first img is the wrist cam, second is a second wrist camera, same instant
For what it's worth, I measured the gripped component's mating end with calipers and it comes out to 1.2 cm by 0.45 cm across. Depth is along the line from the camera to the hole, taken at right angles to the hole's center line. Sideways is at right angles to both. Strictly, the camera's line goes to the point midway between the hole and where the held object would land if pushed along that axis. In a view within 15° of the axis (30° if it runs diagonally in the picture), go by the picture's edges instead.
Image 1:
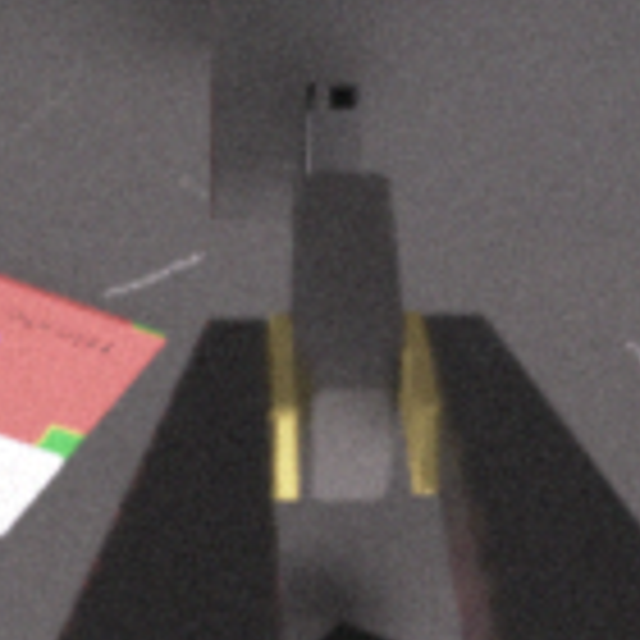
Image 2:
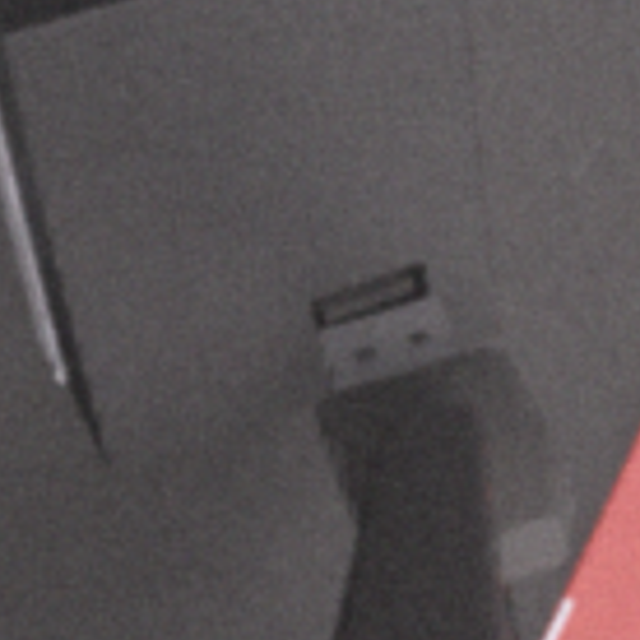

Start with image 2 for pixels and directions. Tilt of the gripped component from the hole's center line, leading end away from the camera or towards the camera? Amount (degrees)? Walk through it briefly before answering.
Leading end at [379, 331]
10 mm back along its center line: [408, 390]
If it were straight, that would be at [423, 390]
The difference has a component of 7.4 px towards the camera
At about 7.65 px/mm, that's 7.4 / 7.65 = 1.0 mm
Its back end leans asin(1.0 / 10) = 6° that way, so its leading end points away from the camera
Answer: 6 deg away
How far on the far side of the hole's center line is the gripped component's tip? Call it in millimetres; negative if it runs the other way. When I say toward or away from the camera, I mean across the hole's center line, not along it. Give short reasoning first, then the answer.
Image 2: leading end at [379, 331], hole at [371, 298]
Image 1: leading end at [331, 162], hole at [329, 130]
Let g be the gap along the axis, d the offset away from image 2's camera, and s the offset to the right in image 2
s ≈ -1.2 mm
In image 2 it looks 3.0 mm out along the axis: 0.67 g + 0.74 d = 3.0
In image 1 it looks 0.2 mm across the axis (right is positive): -0.94 d + 0.33 s = 0.2
Solving: g = 5.2 mm, d = -0.6 mm
Answer: -0.6
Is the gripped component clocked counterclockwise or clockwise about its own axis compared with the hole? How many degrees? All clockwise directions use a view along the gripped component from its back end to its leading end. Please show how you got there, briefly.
Across its leading end, its midline runs from [319, 348] to [439, 313]
Matched to the hole, that would run from [319, 346] to [439, 315]
So it's rolled about 2° counterclockwise
Answer: 2 deg counterclockwise
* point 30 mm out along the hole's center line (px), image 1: [325, 394]
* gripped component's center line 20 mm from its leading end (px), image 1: [341, 315]
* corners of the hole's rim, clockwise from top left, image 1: [306, 82], [359, 84], [351, 176], [301, 174]
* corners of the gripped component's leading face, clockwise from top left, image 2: [315, 330], [435, 295], [442, 331], [324, 366]
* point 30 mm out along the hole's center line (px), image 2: [510, 480]
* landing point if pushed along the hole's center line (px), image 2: [358, 302]
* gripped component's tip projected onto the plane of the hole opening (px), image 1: [331, 120]
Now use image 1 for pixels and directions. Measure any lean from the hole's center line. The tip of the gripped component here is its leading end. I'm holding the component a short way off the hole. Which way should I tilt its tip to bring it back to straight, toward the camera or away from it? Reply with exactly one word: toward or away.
toward
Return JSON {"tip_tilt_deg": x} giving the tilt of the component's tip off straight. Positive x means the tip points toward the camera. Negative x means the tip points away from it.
{"tip_tilt_deg": -8}
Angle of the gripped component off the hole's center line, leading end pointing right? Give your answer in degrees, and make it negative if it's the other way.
-3
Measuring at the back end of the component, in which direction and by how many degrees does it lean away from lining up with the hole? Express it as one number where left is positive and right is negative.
-3°
